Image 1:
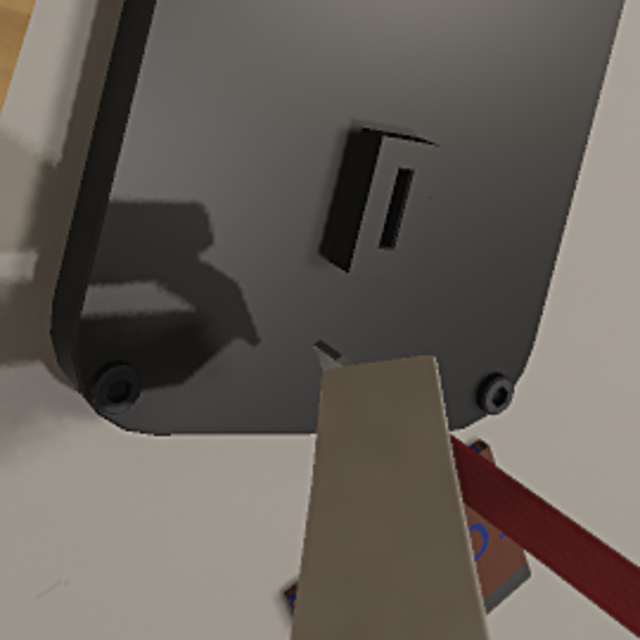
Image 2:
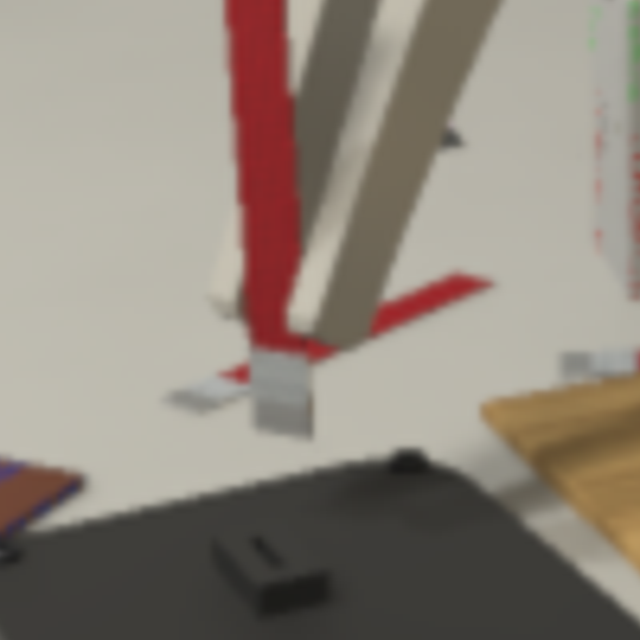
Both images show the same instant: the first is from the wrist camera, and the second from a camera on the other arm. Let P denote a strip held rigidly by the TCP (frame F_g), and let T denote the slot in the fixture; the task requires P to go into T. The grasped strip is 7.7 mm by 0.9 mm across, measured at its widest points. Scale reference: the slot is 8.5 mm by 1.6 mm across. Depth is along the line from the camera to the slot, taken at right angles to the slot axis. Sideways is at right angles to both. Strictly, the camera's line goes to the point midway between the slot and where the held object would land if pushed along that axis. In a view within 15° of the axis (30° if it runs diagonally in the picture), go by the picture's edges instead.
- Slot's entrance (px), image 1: (396, 209)
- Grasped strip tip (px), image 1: (328, 372)
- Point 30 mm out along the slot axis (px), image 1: (599, 306)
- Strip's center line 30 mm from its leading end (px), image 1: (532, 524)
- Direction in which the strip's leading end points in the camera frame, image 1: [-0.54, -0.18, 0.82]
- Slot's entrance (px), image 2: (268, 551)
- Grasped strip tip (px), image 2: (284, 433)
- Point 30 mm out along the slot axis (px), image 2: (249, 291)
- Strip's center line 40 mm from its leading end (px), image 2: (260, 87)
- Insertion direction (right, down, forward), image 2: [0.10, 0.86, 0.49]
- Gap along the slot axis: 0.0063 m
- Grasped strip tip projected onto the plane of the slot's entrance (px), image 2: (287, 483)
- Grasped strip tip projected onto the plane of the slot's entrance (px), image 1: (295, 348)

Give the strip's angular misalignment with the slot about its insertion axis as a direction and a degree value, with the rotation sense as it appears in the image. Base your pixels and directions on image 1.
anticlockwise 36 deg

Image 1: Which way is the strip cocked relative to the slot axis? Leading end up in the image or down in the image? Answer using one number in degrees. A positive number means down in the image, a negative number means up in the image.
0

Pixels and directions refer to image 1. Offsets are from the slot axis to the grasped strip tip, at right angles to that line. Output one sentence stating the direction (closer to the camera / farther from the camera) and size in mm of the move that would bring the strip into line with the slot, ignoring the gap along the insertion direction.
Move it 2.3 mm farther from the camera.

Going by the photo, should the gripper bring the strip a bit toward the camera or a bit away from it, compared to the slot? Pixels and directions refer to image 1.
A bit away from the camera, 2.3 mm.

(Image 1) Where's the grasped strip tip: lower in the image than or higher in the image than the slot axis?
Lower

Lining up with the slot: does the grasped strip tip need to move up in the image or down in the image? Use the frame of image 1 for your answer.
Up

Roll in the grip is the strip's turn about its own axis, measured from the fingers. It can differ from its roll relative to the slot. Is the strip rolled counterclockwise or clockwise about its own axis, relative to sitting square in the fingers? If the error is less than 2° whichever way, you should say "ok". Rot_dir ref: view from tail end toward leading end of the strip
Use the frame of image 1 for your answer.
Counterclockwise

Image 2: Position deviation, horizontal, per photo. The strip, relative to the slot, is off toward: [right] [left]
Right

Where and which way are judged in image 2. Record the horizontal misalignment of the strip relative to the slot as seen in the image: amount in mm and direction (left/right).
2.6 mm right
